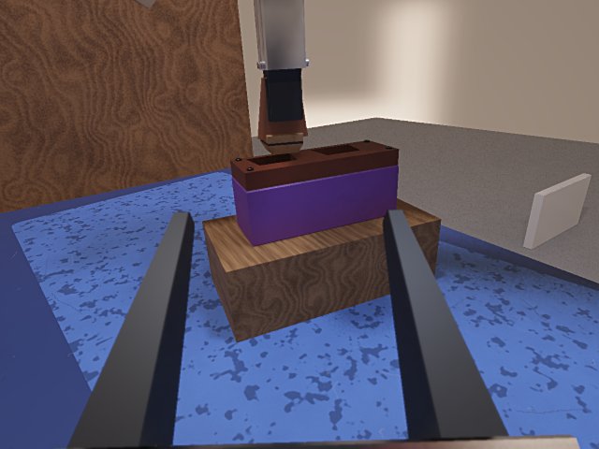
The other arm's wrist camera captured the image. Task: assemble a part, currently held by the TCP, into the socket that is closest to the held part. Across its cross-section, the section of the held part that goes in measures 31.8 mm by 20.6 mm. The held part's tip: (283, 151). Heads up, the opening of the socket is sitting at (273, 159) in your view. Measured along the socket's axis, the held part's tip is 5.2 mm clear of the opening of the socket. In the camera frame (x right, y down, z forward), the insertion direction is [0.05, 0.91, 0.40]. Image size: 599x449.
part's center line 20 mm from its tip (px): (282, 124)
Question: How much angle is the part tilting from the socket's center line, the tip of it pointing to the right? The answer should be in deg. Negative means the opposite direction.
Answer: -1
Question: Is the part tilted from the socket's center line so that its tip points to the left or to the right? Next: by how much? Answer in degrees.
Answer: left, 1°
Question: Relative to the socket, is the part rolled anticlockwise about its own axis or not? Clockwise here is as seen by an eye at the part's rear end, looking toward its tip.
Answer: no
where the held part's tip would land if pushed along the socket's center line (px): (284, 157)
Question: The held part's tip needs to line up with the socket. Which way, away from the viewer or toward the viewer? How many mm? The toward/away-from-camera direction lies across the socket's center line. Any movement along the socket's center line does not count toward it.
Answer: Hard to tell from this view: somewhere between 4.0 mm toward and 10.0 mm away. I'd look again from closer, or from another side.
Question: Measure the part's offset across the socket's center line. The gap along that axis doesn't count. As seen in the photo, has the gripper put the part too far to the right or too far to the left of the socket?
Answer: It has put it too far to the right.
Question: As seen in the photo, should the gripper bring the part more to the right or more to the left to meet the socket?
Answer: It should bring it more to the left.
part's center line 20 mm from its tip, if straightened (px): (281, 123)
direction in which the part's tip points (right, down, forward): [0.03, 0.90, 0.44]
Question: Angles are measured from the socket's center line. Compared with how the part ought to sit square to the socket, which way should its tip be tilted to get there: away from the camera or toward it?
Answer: Toward it
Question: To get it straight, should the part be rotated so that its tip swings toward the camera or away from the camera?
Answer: Toward the camera
